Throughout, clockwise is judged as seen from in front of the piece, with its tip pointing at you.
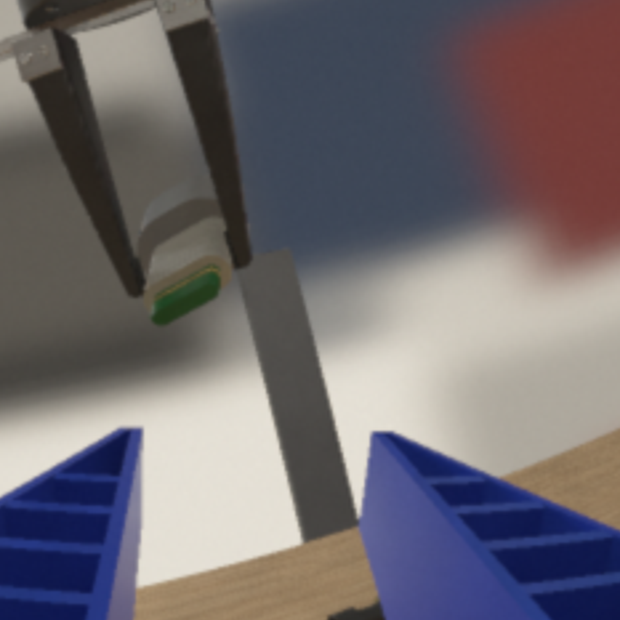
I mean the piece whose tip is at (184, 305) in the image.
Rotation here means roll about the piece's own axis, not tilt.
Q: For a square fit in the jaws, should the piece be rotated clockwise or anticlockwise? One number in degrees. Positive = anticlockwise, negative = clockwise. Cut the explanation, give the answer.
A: -14
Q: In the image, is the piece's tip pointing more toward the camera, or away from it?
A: toward
